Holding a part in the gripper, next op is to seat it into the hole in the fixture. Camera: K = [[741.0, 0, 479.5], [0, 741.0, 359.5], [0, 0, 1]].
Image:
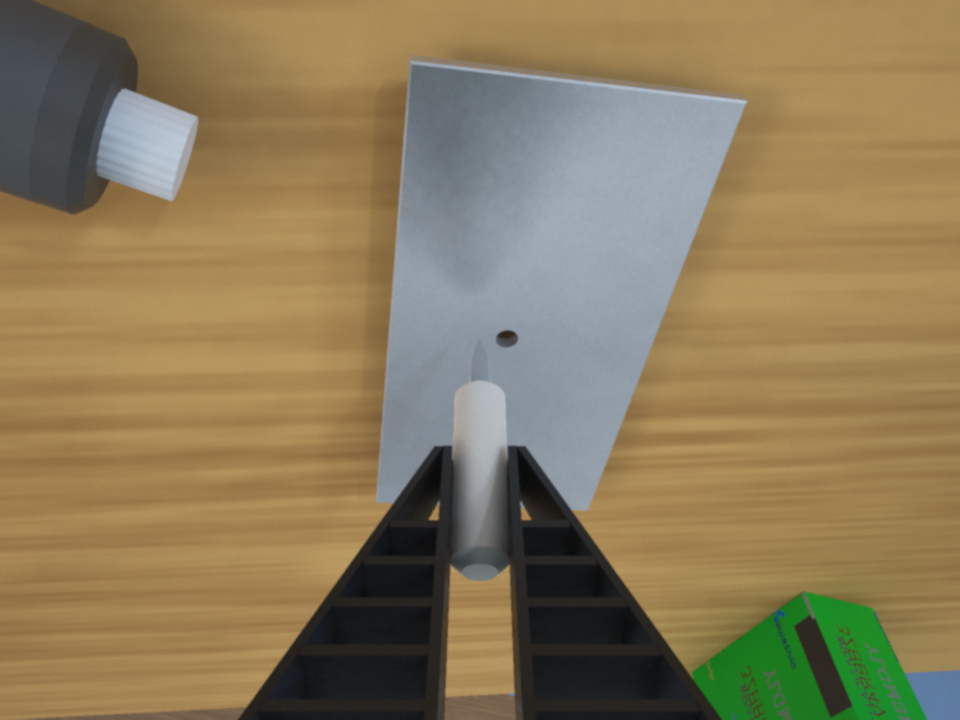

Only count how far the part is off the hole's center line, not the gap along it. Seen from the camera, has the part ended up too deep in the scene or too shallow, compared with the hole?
Too shallow
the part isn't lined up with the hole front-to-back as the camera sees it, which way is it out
forward, toward the camera
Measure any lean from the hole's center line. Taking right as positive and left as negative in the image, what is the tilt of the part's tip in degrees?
4°
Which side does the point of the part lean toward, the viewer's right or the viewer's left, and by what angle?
The viewer's right, 4°
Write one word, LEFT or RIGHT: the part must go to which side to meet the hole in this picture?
RIGHT
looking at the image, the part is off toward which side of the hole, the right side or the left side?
the left side
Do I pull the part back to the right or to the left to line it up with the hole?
right
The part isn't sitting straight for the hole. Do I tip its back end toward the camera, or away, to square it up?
Toward
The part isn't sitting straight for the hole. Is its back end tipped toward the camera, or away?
Away
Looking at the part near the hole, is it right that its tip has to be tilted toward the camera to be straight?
No
